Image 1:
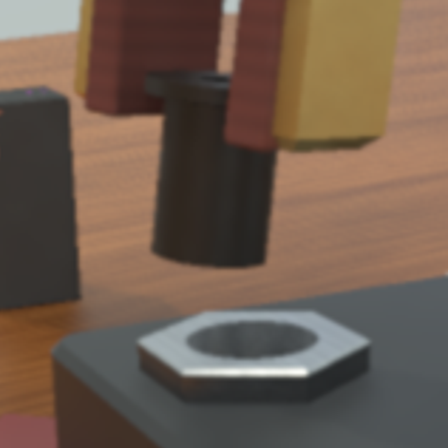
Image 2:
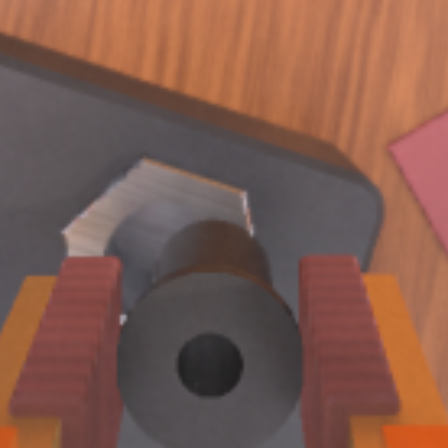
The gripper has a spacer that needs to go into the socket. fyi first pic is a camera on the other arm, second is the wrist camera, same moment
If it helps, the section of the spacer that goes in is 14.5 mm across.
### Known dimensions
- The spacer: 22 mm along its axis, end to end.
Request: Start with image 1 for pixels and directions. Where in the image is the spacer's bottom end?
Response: (208, 255)

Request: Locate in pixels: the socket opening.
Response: (251, 339)

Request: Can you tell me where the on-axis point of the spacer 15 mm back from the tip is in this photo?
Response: (220, 136)

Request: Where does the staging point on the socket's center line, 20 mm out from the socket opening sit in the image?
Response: (246, 181)

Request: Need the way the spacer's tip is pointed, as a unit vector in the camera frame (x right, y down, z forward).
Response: [-0.07, 0.97, 0.22]

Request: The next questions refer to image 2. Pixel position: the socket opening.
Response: (164, 266)

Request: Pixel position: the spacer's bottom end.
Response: (213, 277)

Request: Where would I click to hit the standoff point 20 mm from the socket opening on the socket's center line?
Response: (165, 315)

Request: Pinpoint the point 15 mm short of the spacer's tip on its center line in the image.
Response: (211, 334)

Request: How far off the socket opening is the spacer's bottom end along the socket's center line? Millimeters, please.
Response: 10.0 mm

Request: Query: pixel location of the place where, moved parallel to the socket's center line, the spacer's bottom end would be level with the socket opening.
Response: (209, 255)

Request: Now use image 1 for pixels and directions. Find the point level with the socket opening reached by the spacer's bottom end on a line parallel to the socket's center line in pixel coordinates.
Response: (211, 332)

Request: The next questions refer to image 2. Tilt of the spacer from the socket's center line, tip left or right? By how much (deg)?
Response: Right, 5°

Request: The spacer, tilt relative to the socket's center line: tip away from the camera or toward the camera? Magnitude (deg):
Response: Toward, 6°

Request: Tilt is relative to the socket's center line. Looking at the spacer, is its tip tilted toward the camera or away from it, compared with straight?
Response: toward

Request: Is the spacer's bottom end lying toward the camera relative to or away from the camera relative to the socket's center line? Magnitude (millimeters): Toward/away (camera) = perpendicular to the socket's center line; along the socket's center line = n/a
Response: Toward, 0.6 mm

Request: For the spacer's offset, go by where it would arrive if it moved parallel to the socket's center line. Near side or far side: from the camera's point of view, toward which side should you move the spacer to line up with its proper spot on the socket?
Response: Far side
